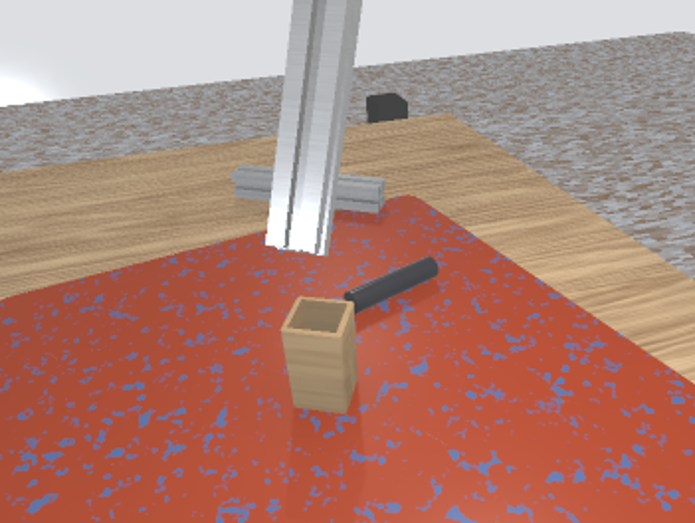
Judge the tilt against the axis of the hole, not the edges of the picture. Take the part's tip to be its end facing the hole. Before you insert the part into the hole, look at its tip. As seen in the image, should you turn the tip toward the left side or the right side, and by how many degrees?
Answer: The right side, 14 degrees
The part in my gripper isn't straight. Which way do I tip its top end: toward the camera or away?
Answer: Toward the camera.
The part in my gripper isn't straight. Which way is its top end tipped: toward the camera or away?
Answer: Away from the camera.
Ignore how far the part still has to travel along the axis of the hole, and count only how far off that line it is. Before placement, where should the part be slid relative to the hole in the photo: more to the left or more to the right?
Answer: It should be slid more to the right.
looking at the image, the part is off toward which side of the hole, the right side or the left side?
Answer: the left side
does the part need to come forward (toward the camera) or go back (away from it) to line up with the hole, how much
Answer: forward, 4.0 mm
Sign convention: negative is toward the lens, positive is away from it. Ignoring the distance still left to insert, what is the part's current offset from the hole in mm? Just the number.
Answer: 4.0
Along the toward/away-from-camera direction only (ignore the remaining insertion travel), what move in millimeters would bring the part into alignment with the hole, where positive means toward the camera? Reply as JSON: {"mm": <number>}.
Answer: {"mm": 4.0}
